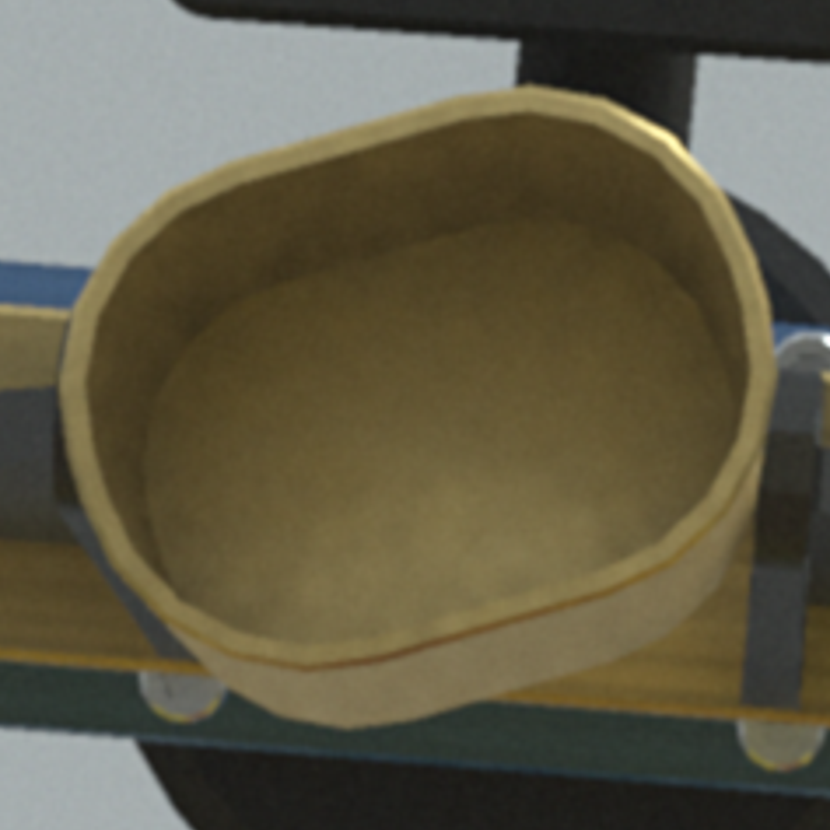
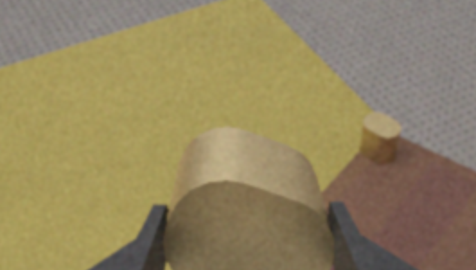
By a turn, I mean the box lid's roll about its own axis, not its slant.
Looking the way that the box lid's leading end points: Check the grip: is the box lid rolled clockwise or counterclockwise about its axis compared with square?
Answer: clockwise
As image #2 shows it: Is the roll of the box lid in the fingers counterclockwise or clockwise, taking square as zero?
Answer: clockwise
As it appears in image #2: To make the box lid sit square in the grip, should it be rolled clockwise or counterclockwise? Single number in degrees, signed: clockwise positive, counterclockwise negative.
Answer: -21
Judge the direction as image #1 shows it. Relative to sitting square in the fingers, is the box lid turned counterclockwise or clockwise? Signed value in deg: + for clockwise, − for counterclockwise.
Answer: -21
